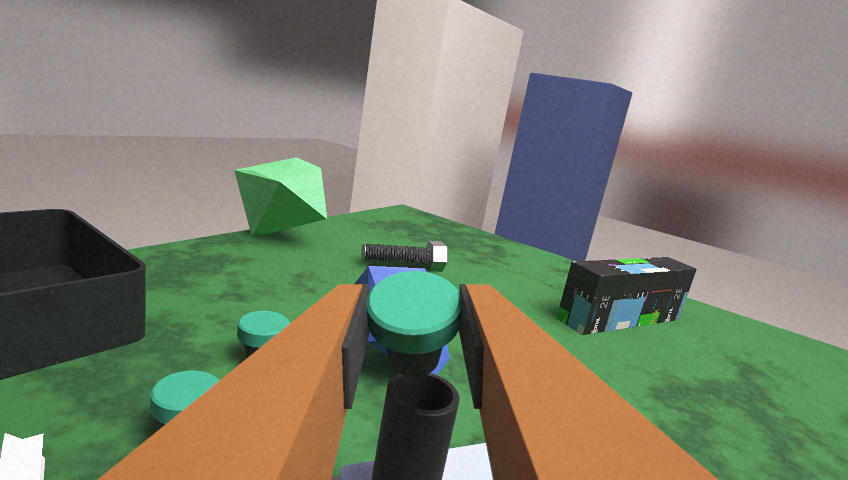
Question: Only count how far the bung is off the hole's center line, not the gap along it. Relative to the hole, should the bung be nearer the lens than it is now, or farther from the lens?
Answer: Farther
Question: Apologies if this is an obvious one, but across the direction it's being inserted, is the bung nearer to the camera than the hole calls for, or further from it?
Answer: nearer
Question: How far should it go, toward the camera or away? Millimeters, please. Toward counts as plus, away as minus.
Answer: -4.1 mm
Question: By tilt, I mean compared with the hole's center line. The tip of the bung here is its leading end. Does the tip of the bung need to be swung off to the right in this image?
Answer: No.
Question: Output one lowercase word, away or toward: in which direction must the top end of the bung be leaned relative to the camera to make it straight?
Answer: away
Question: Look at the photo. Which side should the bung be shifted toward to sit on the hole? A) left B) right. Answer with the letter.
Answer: B
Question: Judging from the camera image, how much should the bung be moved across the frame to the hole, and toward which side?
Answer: 4.9 mm toward the right
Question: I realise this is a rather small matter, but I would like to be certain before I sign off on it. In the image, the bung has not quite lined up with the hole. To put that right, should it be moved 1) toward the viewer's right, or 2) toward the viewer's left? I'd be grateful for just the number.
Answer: 1
